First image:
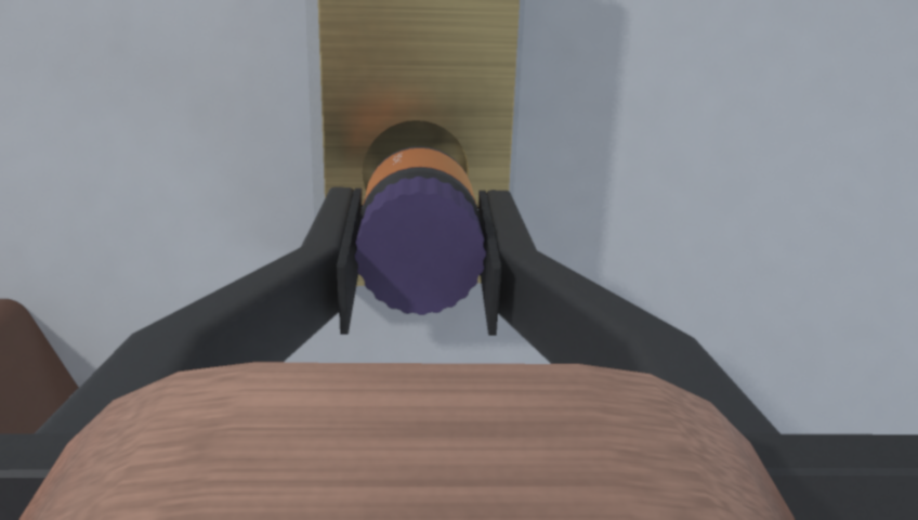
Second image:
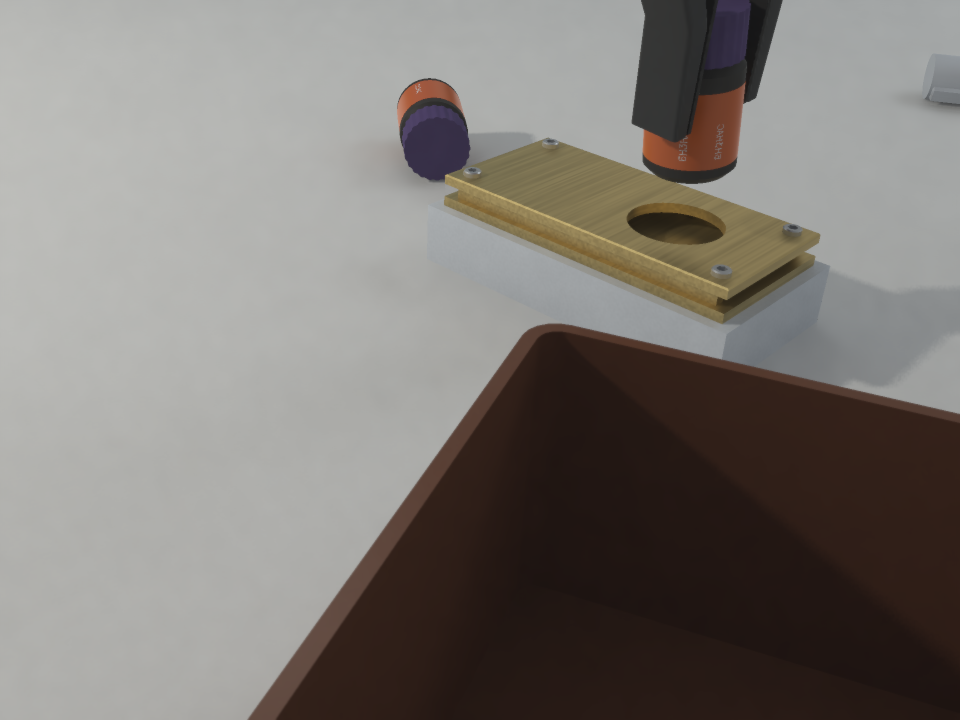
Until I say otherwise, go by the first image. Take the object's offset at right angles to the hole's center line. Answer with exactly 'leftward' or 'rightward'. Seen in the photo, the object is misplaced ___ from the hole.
leftward
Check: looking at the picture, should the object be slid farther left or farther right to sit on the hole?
Farther right
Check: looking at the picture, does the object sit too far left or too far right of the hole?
Too far left
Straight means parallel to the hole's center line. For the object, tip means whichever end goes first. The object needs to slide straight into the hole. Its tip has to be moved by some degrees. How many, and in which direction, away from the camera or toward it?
3 degrees, toward the camera.
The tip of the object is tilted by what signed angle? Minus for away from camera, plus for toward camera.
-3°
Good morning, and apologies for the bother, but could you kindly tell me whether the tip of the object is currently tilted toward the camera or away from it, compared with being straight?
Away
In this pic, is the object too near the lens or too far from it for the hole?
Too far
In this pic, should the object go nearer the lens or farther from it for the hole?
Nearer
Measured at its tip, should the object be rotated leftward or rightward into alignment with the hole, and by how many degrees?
Leftward, 4°
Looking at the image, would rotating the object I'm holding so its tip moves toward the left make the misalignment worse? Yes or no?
No
